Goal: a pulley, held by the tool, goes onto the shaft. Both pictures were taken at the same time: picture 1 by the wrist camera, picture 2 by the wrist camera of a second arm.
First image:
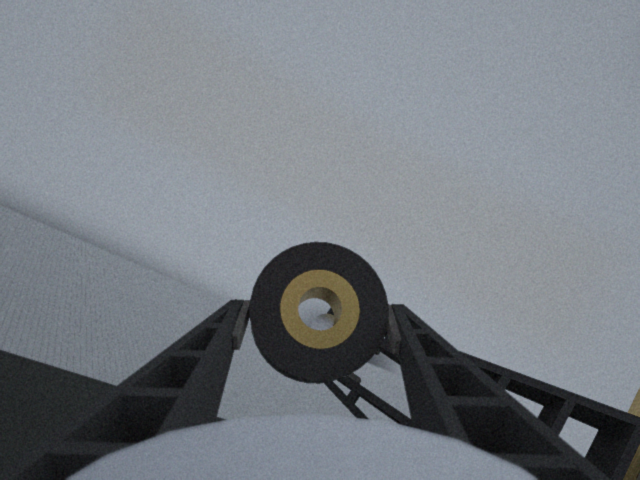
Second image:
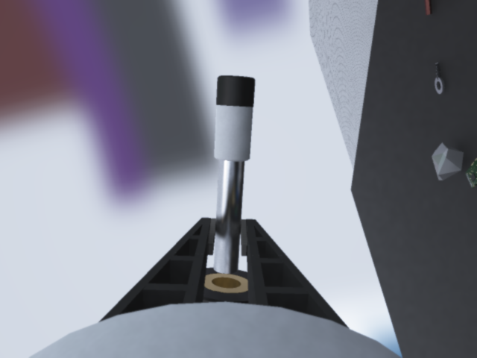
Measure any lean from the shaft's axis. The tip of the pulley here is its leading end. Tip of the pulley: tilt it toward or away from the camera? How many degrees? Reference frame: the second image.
Toward, 5°
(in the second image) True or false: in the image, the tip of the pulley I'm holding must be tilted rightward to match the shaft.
False
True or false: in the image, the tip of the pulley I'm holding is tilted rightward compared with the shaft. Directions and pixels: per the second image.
True
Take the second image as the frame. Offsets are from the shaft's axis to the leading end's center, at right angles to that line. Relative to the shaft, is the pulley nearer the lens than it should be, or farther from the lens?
Farther
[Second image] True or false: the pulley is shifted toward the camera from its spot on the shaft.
False
